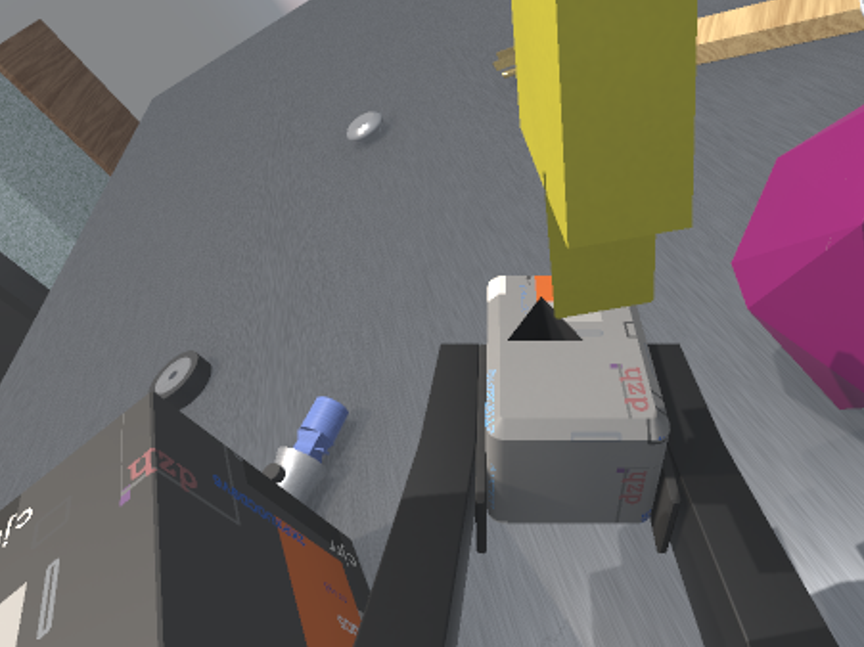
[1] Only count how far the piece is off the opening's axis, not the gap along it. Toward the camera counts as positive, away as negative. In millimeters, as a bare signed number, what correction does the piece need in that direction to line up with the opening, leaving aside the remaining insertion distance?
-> -21.2
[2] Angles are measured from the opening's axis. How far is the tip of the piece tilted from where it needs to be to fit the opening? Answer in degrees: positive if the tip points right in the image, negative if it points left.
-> +6°
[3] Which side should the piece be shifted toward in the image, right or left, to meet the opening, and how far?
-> Left, 7.5 mm
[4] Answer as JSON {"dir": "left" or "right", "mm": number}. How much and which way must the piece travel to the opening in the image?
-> {"dir": "left", "mm": 7.5}
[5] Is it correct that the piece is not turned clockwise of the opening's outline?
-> Yes
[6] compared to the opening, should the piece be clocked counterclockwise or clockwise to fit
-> clockwise
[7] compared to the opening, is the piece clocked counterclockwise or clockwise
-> counterclockwise
